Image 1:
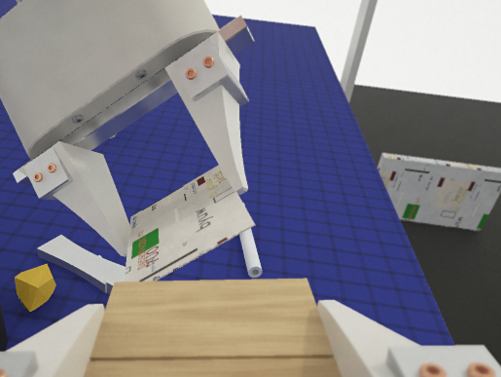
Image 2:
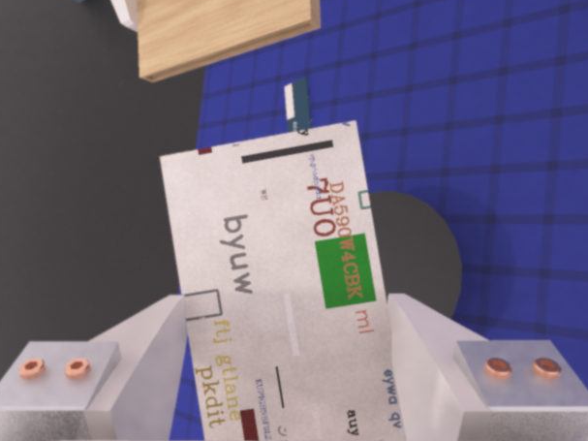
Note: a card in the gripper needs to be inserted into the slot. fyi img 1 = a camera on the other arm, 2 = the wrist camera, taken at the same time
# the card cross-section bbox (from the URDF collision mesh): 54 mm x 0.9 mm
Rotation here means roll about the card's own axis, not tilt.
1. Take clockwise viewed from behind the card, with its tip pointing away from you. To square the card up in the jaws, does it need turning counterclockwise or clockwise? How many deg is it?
Clockwise, 3°
